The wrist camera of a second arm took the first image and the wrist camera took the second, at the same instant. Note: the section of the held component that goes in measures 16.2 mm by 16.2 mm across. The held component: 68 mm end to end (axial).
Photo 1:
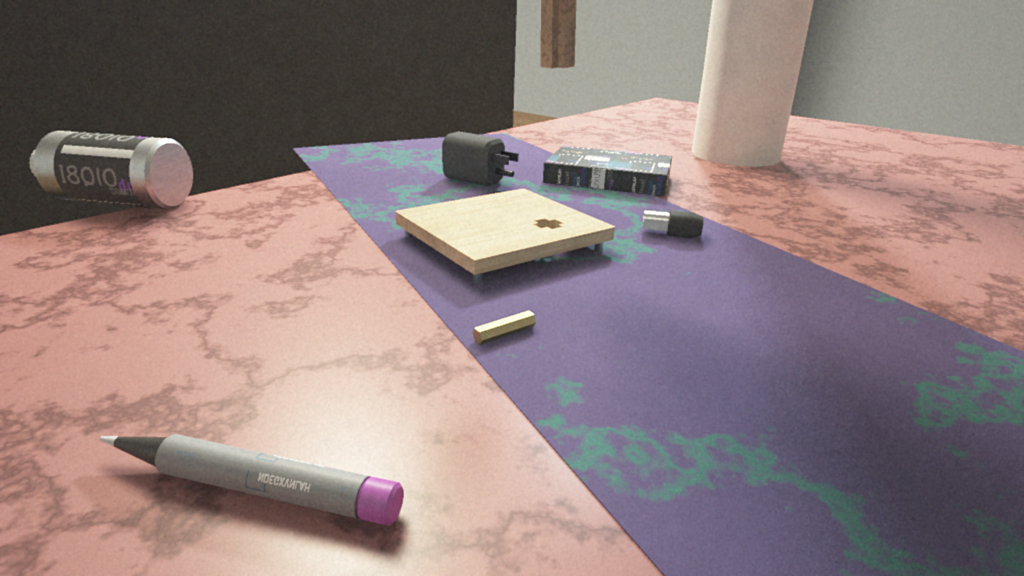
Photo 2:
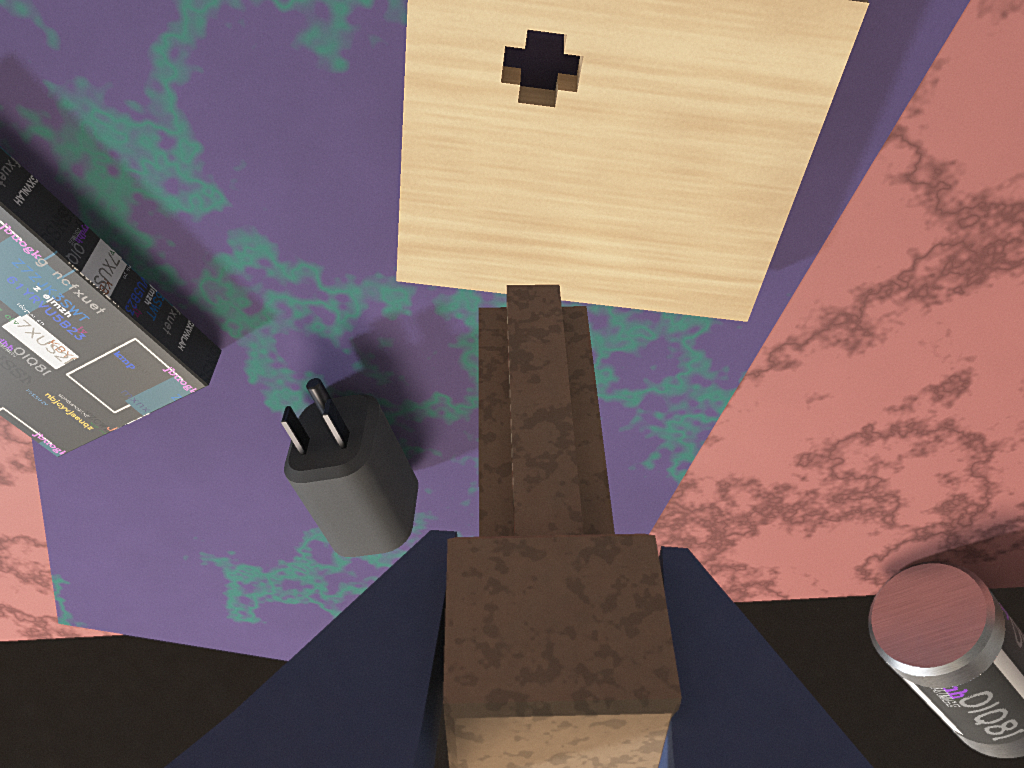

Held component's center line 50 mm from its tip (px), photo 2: (549, 612)
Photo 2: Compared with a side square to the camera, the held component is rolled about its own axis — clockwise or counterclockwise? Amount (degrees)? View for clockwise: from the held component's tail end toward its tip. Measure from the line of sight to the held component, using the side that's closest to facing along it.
Clockwise, 4°
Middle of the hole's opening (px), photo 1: (548, 223)
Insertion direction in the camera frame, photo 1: [-0.03, 0.90, 0.43]
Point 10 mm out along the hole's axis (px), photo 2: (540, 92)
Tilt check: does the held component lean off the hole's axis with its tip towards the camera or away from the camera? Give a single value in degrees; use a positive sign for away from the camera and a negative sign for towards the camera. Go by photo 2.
0
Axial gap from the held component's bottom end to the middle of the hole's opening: 83.4 mm
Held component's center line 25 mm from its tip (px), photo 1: (558, 11)
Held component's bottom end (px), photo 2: (532, 326)
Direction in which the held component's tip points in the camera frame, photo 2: [-0.03, -0.70, 0.71]
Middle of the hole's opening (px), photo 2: (541, 69)
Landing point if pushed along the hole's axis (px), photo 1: (548, 223)
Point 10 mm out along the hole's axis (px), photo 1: (549, 206)
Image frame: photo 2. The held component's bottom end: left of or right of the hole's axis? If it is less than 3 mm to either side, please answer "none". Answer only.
none
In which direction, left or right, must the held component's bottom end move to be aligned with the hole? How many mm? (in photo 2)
0.0 mm
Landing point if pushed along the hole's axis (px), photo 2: (541, 70)
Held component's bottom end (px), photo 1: (557, 65)
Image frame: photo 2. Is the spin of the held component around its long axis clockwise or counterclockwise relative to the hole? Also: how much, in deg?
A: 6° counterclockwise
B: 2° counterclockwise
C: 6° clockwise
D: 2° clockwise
A
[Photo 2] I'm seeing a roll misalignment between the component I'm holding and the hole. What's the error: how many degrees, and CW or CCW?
6° CCW
